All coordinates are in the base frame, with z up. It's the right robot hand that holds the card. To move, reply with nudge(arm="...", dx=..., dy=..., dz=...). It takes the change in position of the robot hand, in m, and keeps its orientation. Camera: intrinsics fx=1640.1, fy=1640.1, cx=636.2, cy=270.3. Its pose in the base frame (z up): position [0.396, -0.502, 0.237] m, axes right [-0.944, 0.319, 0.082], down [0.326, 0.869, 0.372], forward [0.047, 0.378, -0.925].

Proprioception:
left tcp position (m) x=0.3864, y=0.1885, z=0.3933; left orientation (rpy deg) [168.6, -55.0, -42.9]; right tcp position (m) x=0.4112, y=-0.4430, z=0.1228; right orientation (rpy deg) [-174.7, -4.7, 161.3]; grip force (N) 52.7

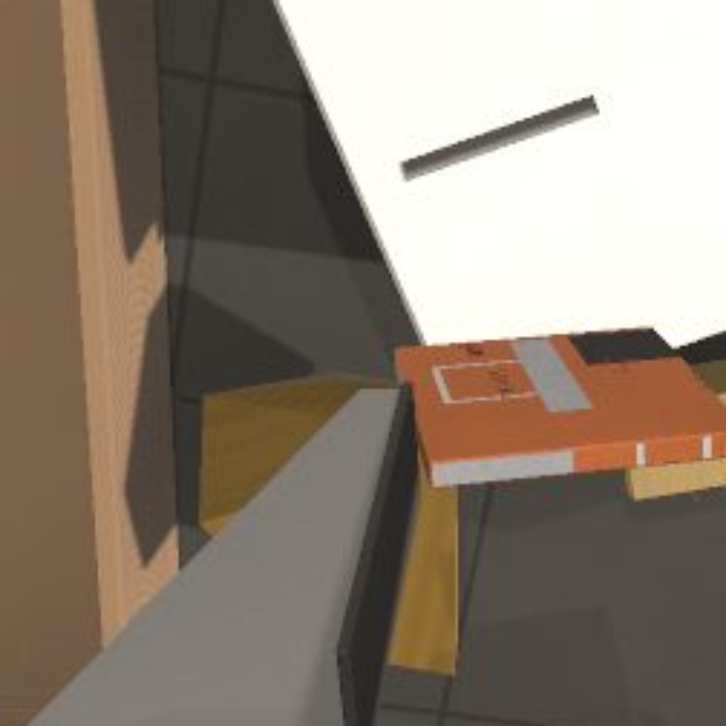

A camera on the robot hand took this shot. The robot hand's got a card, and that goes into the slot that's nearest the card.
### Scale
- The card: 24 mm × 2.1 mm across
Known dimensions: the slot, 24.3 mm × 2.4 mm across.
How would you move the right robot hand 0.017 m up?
nudge(arm="right", dx=0.0000, dy=0.0000, dz=0.0170)
